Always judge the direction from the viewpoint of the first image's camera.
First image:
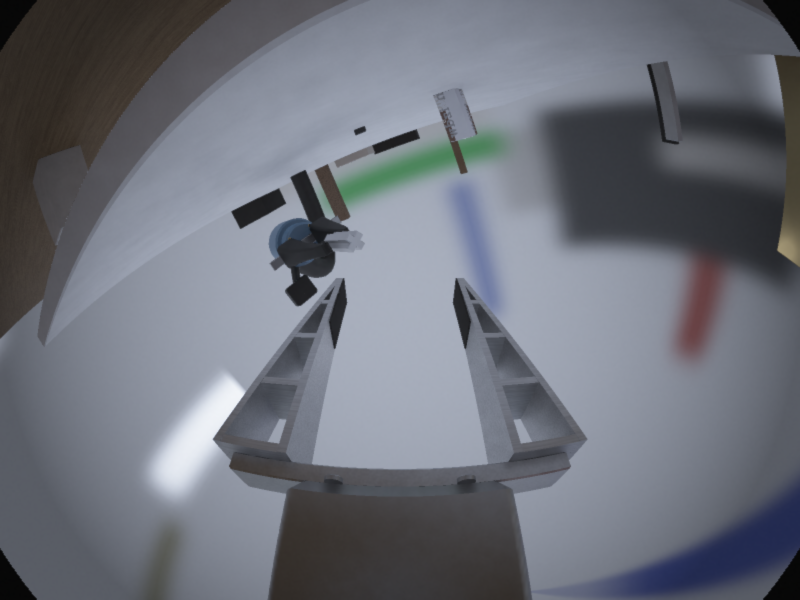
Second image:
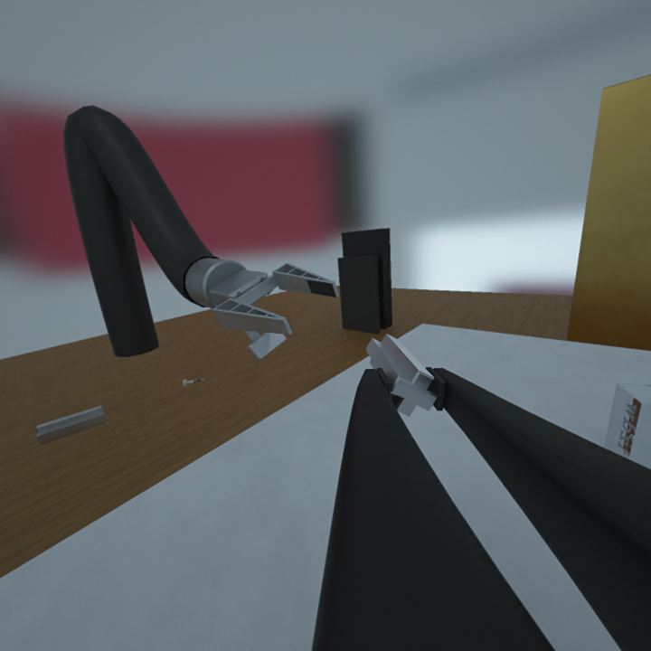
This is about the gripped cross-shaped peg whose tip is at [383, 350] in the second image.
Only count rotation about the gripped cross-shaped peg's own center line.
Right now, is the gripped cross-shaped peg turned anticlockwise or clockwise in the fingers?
Anticlockwise
